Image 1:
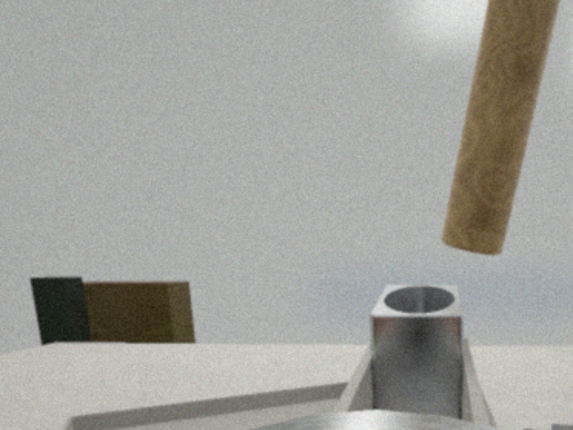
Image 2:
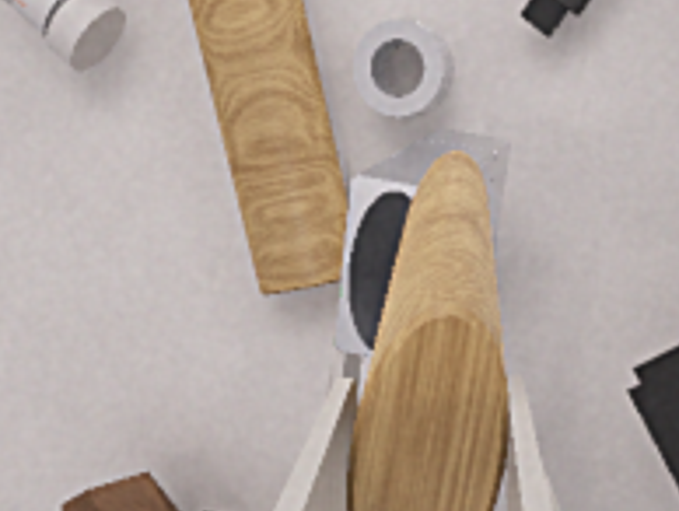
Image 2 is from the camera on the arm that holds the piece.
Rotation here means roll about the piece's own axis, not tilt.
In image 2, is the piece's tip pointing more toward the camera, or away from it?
away

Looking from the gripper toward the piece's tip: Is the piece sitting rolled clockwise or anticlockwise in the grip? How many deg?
11 degrees clockwise

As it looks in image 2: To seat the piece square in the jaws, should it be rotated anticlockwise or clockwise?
anticlockwise

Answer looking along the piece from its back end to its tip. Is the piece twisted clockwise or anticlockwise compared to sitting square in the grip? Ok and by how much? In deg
11 degrees clockwise
